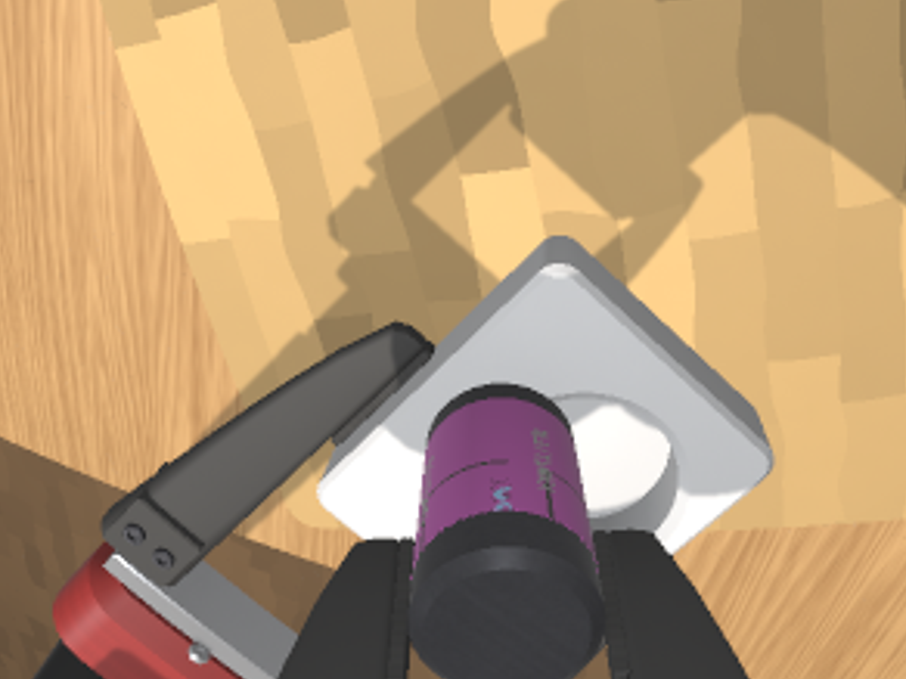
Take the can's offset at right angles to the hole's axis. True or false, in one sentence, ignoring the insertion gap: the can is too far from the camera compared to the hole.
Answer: False, it is not too far from the camera.
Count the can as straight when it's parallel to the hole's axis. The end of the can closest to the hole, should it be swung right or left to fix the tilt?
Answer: It should be swung right.
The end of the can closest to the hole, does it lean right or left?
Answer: It leans left.
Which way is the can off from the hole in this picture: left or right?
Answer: left
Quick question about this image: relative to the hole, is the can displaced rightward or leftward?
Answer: It's displaced leftward.
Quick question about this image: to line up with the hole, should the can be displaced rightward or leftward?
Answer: It should be displaced rightward.
